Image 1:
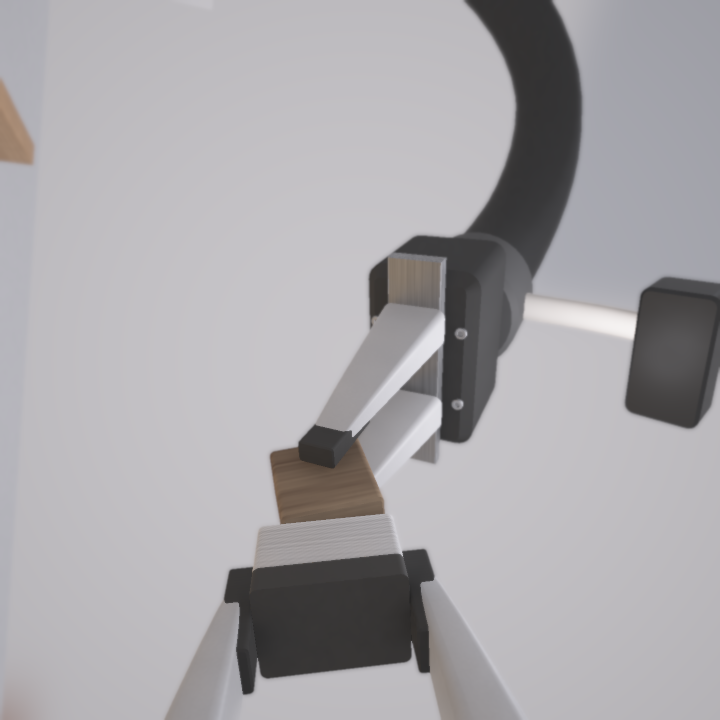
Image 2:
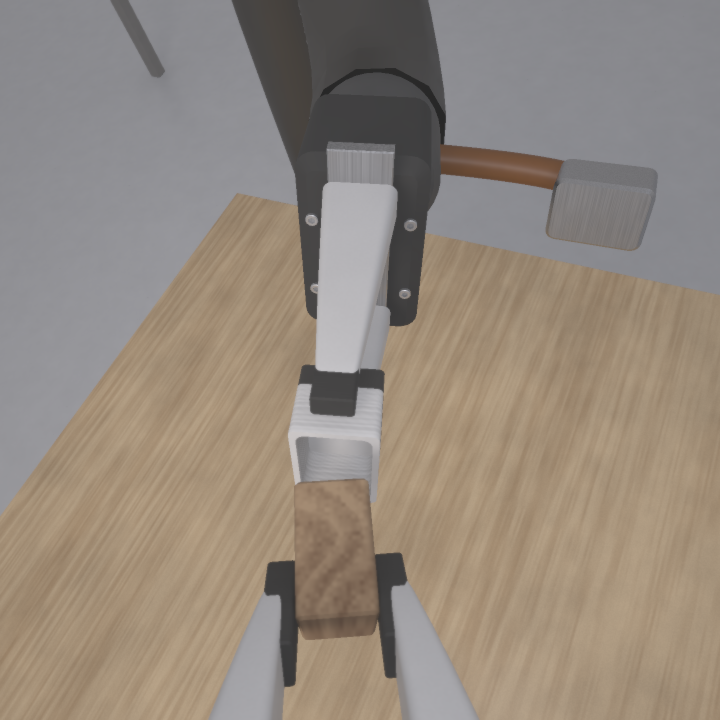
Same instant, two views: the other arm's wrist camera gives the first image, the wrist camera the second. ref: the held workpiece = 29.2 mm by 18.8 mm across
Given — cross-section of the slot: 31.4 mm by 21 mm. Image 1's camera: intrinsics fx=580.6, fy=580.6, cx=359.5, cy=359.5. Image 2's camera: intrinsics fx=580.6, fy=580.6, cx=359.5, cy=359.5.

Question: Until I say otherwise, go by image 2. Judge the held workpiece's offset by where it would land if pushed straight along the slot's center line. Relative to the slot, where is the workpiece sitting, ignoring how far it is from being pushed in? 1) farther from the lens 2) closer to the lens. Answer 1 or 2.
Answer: 2
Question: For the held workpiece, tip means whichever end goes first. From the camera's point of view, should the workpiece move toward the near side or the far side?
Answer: Toward the far side.
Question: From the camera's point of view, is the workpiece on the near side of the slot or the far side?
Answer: The near side.
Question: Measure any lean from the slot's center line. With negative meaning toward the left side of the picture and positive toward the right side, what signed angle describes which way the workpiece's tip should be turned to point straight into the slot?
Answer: +10°
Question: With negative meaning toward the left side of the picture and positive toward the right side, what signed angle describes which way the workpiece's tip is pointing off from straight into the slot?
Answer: -10°
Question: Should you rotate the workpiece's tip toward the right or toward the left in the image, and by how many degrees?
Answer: Toward the right, 10°
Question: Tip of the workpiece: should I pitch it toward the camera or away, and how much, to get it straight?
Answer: Away, 8°
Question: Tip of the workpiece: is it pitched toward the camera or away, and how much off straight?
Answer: Toward, 8°
